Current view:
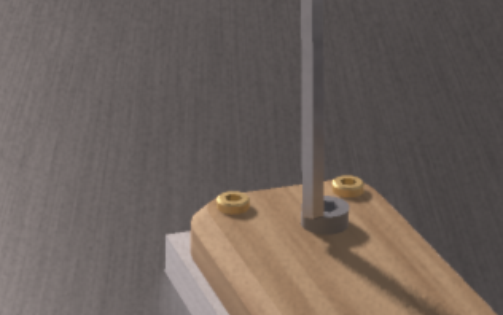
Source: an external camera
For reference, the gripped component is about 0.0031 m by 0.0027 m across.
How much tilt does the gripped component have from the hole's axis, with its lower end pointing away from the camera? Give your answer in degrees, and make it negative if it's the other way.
-3

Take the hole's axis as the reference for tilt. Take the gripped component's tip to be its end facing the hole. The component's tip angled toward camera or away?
toward

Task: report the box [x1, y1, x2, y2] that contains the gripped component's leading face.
[302, 210, 324, 219]

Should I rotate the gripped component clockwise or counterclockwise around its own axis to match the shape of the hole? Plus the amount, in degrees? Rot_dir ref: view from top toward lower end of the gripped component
Can't tell exactly from this view: probably between 11° counterclockwise and 41° counterclockwise. I'd look again from closer, or from another side.

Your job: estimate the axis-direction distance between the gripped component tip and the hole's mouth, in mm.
0 mm

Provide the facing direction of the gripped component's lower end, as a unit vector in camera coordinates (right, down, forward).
[0.00, 0.98, 0.20]

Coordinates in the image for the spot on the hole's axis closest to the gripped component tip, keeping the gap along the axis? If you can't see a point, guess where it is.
(325, 204)

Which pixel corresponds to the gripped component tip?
(313, 214)

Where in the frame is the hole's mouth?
(325, 206)

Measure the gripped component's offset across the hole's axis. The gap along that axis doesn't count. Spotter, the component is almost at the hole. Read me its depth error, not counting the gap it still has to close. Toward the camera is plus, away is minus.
+3 mm

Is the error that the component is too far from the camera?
No

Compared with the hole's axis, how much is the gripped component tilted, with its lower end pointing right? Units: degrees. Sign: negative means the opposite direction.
3

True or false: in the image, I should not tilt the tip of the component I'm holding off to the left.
False

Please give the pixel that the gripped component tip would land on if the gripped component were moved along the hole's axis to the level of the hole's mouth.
(313, 216)

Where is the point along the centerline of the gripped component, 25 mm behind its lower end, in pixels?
(312, 20)

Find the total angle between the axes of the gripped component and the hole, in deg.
4°
